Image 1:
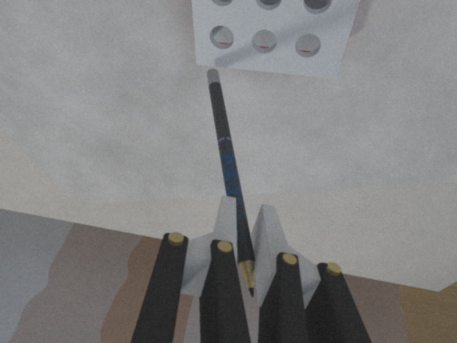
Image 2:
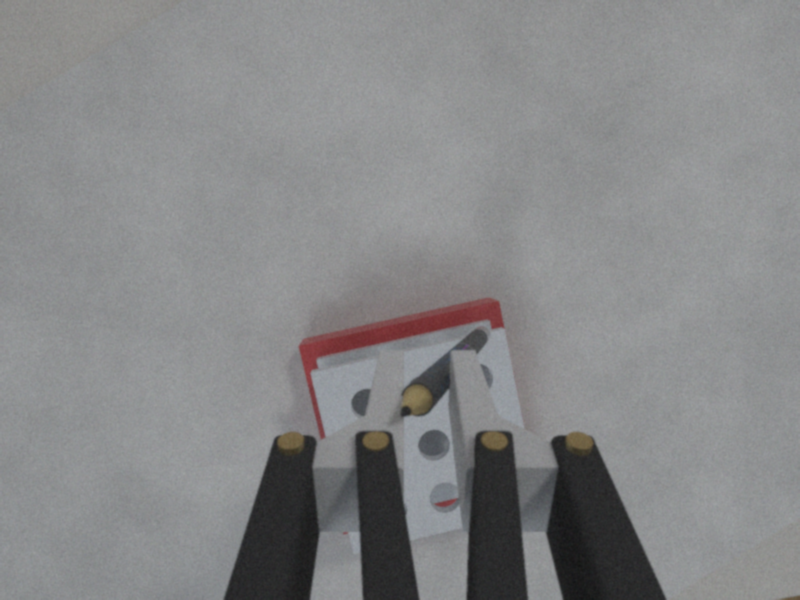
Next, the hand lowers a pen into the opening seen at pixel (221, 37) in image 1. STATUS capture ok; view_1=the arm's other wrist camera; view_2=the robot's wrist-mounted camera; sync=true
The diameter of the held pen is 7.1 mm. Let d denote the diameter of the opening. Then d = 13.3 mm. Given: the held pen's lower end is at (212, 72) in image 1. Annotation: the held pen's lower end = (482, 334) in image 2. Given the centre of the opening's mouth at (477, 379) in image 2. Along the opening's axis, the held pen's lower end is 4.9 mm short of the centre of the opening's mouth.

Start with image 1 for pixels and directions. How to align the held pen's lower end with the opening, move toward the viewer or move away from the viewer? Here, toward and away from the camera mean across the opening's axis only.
toward
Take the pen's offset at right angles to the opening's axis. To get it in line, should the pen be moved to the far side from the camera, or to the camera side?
To the camera side, 19 mm.
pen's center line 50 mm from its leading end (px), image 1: (224, 138)
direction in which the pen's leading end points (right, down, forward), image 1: [-0.15, -0.82, 0.55]
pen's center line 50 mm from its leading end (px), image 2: (463, 353)
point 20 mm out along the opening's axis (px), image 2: (487, 391)
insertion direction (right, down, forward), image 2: [-0.07, -0.09, 0.99]
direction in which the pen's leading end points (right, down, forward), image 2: [0.25, -0.06, 0.97]
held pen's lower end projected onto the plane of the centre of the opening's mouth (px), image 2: (479, 332)
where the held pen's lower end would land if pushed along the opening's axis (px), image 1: (213, 67)
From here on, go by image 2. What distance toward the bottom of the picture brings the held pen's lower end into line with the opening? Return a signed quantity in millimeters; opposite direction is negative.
19
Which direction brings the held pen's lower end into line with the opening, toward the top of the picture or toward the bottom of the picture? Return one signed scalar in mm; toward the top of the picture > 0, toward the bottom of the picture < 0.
-19
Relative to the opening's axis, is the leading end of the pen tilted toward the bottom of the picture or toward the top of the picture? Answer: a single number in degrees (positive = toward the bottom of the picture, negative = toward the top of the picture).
1
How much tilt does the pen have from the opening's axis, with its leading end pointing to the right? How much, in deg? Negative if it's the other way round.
19
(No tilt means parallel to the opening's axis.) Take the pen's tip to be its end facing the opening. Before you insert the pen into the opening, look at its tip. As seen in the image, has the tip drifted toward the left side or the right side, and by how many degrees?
The right side, 19 degrees
